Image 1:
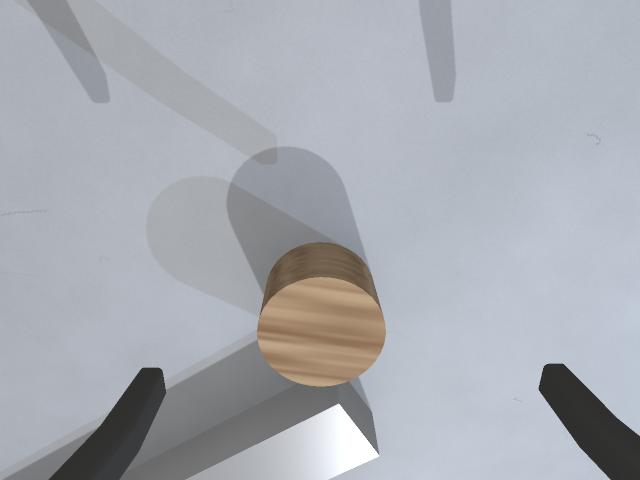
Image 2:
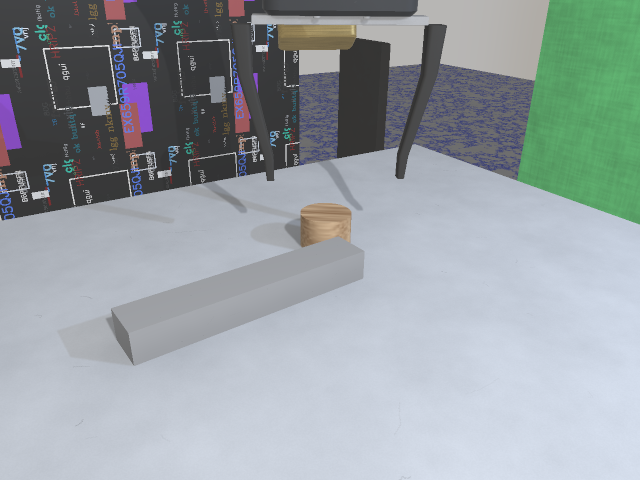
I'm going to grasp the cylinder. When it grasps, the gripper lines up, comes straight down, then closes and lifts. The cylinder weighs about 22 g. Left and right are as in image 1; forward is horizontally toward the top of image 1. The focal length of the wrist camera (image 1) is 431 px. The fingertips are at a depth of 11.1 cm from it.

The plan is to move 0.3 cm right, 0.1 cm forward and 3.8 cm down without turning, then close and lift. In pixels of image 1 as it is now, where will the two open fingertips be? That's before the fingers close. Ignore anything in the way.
[208, 302] and [494, 300]

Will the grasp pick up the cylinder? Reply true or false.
true

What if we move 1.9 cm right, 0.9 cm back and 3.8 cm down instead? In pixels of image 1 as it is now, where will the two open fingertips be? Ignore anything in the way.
[256, 329] and [535, 326]

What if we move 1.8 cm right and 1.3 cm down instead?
[242, 350] and [581, 347]
